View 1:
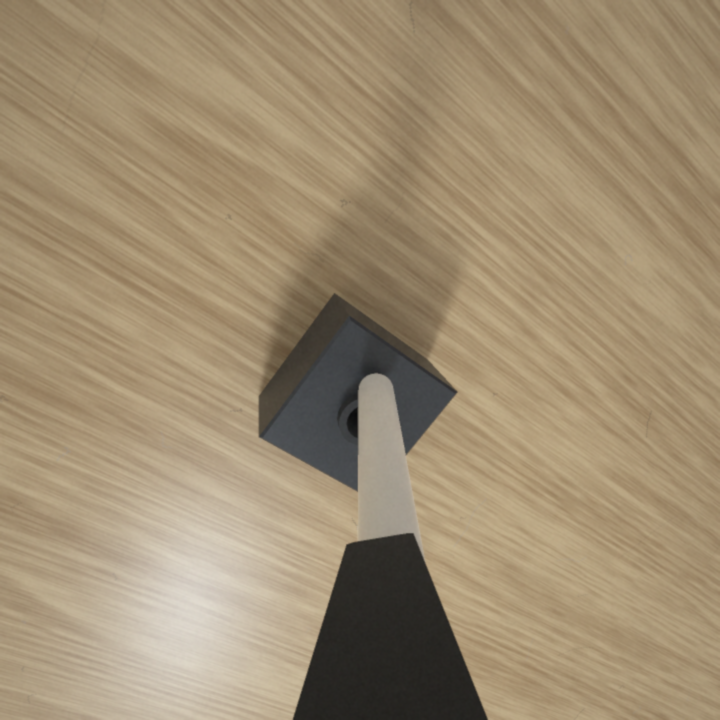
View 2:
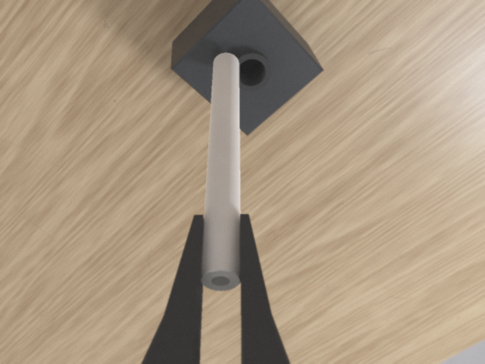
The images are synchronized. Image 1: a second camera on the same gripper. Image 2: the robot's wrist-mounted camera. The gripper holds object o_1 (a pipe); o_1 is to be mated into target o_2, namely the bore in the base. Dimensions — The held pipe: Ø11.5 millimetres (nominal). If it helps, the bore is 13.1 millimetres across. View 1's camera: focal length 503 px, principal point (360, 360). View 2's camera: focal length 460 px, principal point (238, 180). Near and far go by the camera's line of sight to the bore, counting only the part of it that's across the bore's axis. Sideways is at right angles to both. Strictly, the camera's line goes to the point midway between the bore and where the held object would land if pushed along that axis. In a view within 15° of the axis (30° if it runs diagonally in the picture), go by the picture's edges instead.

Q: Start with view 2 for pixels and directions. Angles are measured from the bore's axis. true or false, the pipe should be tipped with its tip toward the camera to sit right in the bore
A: false
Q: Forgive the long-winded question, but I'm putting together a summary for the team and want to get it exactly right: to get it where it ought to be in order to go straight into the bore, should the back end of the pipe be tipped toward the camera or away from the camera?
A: Toward
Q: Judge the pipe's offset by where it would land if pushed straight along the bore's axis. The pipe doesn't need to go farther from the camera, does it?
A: Yes, it does.
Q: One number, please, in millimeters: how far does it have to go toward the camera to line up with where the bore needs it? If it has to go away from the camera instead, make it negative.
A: -7.5 mm
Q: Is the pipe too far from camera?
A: No
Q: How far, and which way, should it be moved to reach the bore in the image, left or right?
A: 10.2 mm right
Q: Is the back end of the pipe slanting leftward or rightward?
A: It slants leftward.
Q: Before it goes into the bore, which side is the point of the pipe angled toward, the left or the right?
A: It's angled toward the right.
